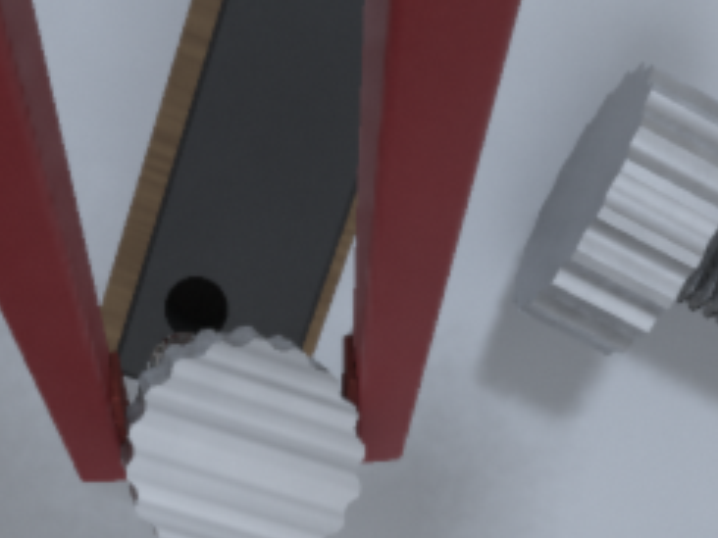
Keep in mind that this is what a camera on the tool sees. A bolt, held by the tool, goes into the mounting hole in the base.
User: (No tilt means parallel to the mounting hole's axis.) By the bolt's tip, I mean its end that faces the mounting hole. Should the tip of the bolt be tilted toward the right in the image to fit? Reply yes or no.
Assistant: yes
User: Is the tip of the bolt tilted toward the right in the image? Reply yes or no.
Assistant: no
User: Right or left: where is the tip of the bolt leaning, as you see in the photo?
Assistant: left
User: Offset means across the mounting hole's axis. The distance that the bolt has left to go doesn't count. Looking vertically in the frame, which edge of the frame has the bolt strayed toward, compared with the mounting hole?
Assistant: The bottom edge
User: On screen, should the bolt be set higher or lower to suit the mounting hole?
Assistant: higher
